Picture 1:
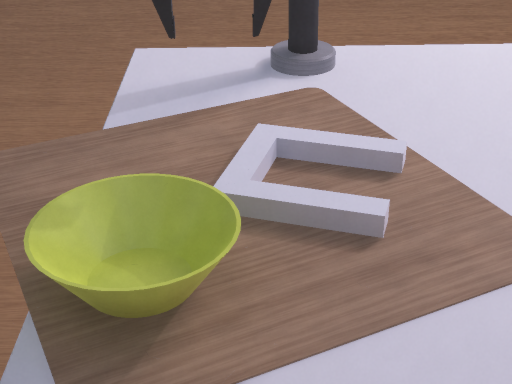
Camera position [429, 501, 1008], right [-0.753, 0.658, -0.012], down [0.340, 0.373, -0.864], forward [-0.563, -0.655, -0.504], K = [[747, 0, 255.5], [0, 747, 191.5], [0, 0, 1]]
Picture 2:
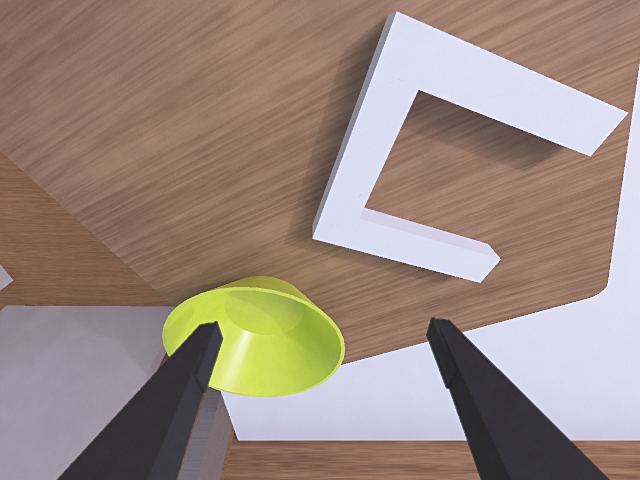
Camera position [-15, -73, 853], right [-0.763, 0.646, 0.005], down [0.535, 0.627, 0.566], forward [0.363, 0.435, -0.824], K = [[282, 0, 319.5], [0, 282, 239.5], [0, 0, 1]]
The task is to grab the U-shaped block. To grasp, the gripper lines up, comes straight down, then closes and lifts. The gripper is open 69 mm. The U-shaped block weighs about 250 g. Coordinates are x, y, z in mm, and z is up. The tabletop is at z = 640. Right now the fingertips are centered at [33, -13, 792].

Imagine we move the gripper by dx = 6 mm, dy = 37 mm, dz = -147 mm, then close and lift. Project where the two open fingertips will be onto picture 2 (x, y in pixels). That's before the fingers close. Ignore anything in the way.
[302, 207] and [385, 205]

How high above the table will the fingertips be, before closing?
5 mm

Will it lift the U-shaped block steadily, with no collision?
Yes

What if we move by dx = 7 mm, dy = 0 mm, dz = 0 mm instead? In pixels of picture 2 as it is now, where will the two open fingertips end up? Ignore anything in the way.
[207, 338] and [408, 334]

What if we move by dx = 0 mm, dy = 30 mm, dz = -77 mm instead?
[296, 248] and [411, 245]
